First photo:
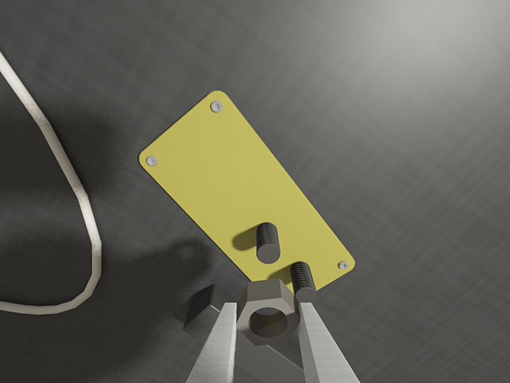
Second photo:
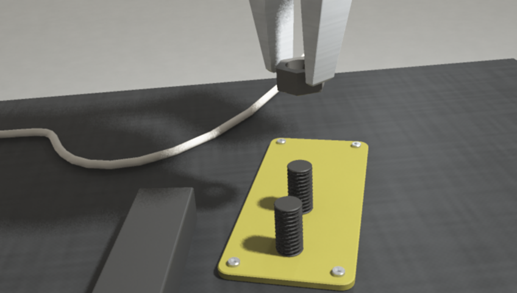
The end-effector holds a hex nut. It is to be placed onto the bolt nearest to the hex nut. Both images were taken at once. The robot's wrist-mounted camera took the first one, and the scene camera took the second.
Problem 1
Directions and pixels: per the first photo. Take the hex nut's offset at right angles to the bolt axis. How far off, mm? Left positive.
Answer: 1.6 mm
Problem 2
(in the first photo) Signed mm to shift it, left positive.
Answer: -1.6 mm
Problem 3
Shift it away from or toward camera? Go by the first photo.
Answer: Away
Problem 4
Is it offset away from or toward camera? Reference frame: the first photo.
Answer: Toward
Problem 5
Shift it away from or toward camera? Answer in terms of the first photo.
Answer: Away
